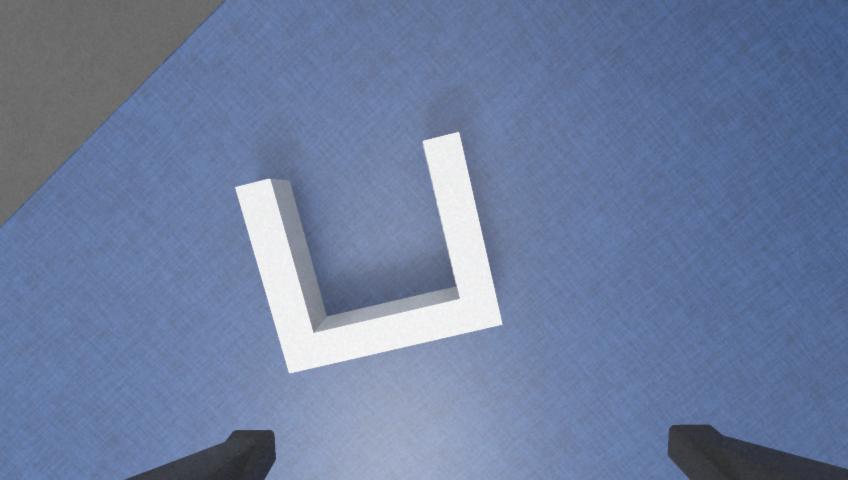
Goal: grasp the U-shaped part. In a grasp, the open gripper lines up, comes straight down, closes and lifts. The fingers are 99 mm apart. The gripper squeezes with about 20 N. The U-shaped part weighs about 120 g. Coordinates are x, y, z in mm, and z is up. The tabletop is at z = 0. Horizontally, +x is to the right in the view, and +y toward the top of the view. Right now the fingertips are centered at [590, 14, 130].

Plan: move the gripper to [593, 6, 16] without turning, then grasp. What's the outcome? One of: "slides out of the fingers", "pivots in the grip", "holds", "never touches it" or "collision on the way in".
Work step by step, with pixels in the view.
Open fingertips: [360, 327] and [546, 325]
Their height above the table: 16 mm
Way in: a finger hits the U-shaped part at [355, 328].
Answer: collision on the way in
